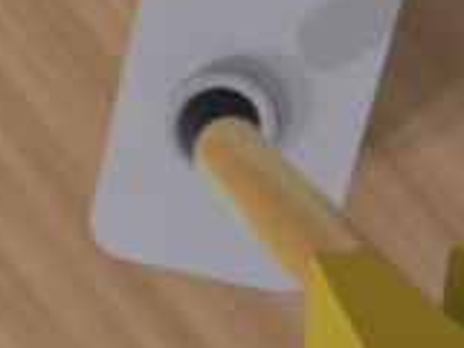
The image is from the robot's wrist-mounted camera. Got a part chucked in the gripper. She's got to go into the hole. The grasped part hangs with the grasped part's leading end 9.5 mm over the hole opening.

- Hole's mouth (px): (219, 127)
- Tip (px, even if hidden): (226, 147)
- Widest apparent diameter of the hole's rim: 84 px
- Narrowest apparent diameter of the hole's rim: 77 px
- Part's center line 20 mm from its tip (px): (279, 205)
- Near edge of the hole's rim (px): (225, 88)
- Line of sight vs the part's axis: 20.9°
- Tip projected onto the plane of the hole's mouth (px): (230, 122)
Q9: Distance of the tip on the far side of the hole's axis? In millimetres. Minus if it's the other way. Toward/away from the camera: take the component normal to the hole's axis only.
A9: -0.6
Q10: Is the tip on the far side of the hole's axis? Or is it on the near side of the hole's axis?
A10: Near side
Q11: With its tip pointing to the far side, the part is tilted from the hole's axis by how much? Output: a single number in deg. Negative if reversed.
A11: 2.5
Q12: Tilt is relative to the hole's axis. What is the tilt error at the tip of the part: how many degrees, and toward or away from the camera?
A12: 2.5° away from the camera
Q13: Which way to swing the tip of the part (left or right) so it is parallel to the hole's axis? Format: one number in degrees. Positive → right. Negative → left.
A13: 15.8
